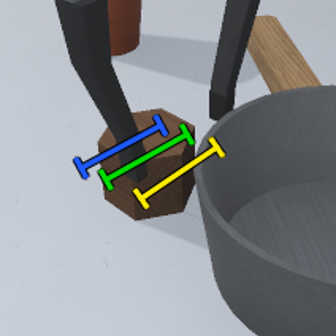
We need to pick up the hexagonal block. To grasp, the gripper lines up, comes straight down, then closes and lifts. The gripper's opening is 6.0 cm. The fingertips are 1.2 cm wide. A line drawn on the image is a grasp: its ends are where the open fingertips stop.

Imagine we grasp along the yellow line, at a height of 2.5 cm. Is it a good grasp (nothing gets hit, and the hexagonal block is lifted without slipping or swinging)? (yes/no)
no
